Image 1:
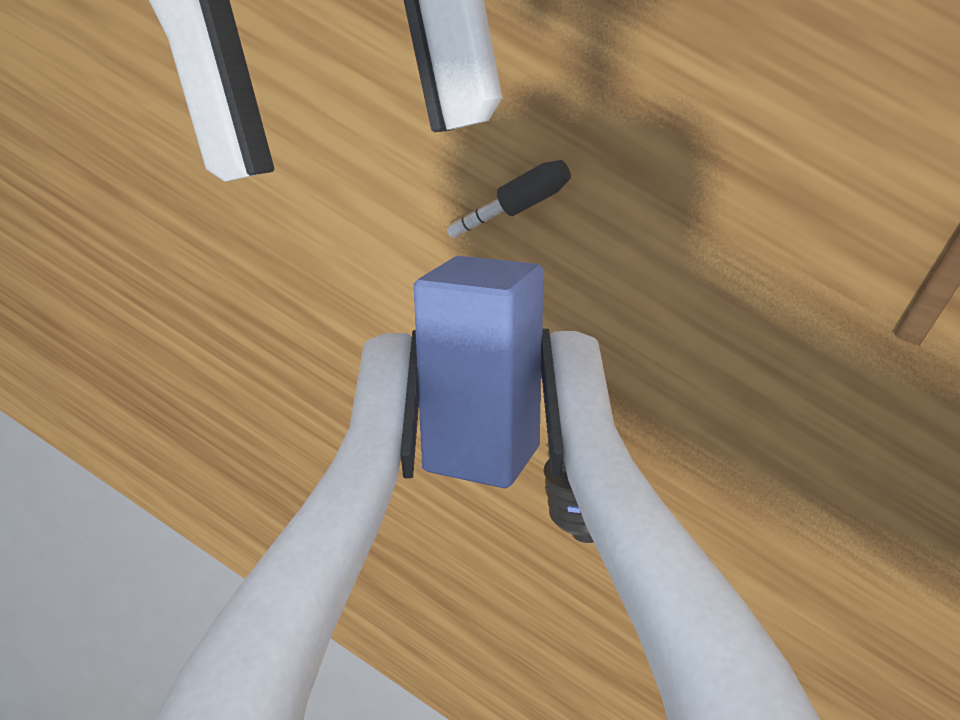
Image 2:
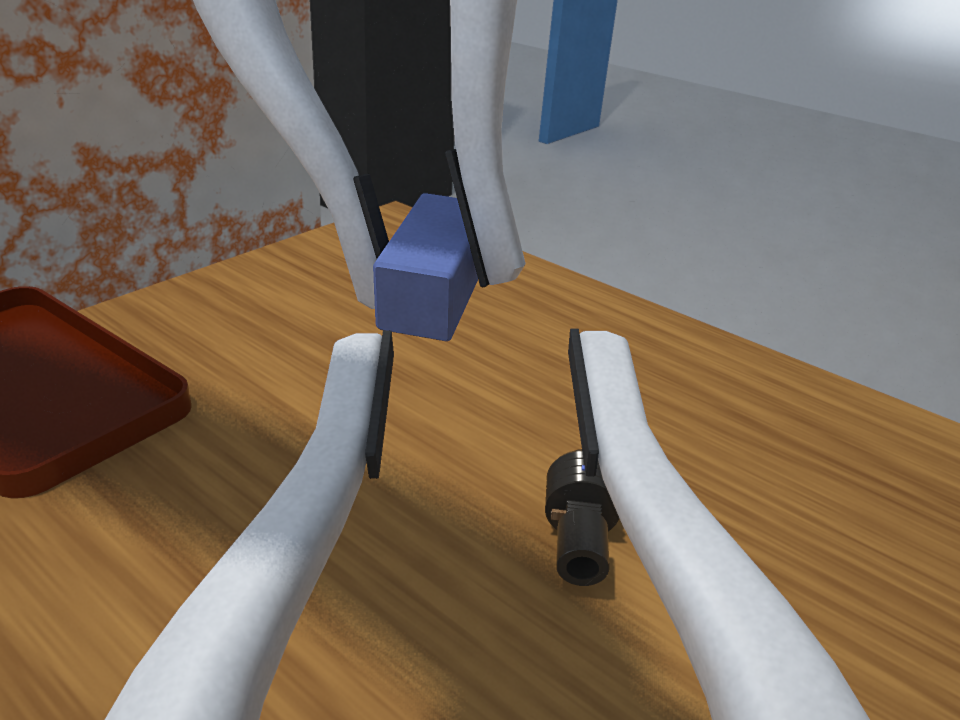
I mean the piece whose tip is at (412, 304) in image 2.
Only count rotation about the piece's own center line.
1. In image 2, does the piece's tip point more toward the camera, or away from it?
toward
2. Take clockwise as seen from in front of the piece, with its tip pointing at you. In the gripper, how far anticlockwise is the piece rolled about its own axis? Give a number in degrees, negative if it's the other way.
-23
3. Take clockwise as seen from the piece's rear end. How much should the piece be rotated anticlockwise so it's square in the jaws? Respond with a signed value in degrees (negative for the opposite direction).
-23
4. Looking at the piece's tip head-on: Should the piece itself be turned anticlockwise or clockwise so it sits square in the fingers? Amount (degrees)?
anticlockwise, 23°
